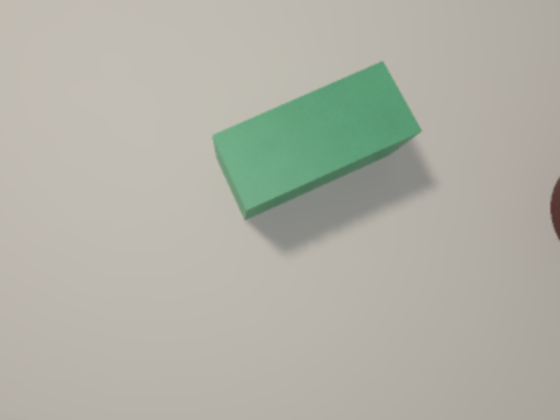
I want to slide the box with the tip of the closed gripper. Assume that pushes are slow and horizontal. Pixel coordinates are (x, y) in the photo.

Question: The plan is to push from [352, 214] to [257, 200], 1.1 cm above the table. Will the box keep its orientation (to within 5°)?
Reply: No

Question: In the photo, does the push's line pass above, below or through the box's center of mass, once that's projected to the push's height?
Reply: Below it

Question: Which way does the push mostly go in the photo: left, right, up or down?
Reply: left
